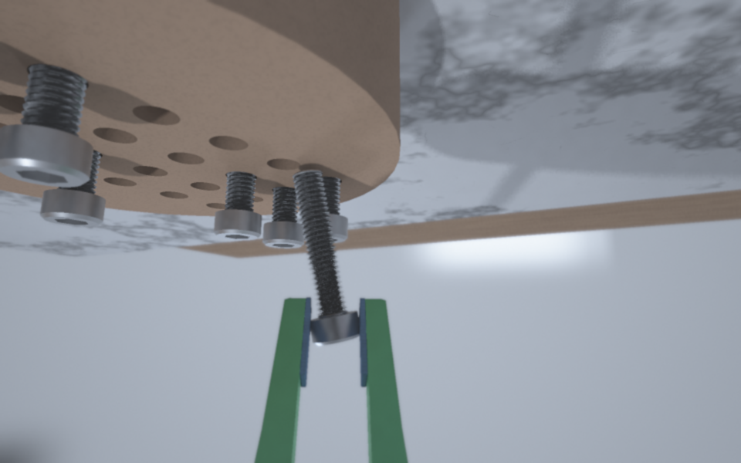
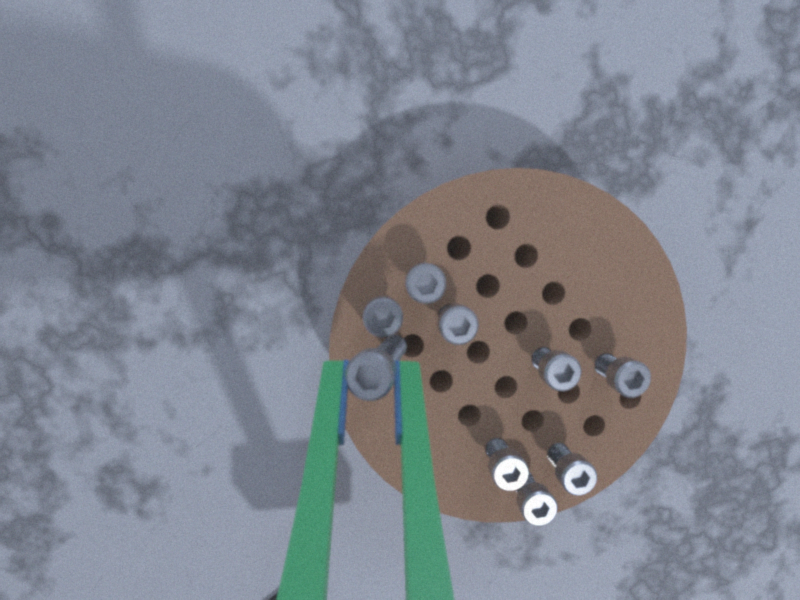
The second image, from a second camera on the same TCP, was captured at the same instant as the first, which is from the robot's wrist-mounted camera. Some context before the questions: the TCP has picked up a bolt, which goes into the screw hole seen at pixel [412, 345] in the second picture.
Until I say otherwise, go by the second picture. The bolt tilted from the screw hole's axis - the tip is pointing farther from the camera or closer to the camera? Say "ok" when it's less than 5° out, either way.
Farther

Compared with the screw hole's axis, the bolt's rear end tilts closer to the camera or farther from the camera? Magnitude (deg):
7.3° closer

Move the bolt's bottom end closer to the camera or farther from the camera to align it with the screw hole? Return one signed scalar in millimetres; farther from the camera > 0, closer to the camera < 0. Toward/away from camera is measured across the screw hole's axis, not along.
2.6

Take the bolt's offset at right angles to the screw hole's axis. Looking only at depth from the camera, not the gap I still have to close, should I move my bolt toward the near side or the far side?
Toward the far side.

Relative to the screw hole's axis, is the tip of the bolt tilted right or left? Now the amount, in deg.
10.2° right

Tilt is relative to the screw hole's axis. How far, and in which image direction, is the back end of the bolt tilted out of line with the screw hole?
10.2° to the left

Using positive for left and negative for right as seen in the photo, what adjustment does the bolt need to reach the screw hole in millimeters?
-7.1 mm

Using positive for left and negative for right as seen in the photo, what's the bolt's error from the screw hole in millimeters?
+7.1 mm
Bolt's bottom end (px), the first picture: [307, 173]
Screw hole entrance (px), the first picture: [283, 164]
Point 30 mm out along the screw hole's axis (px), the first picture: [279, 256]
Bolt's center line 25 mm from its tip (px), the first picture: [321, 249]
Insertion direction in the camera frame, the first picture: [0.01, -0.98, 0.20]
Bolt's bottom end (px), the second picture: [395, 346]
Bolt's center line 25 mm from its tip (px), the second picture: [385, 357]
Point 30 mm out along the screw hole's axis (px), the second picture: [419, 366]
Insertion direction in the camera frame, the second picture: [-0.07, -0.14, 0.99]
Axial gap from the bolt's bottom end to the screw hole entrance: 2.6 mm
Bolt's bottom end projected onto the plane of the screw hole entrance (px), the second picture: [395, 344]
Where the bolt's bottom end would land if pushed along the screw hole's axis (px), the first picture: [307, 165]

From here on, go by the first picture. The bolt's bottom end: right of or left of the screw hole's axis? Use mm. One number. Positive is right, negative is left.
7.5

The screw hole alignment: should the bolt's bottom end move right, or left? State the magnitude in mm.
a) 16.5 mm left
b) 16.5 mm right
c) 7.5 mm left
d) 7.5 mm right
c

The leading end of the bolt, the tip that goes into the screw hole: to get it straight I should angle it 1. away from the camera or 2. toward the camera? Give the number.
1

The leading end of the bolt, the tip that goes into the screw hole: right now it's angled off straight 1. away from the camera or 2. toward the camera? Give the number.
2
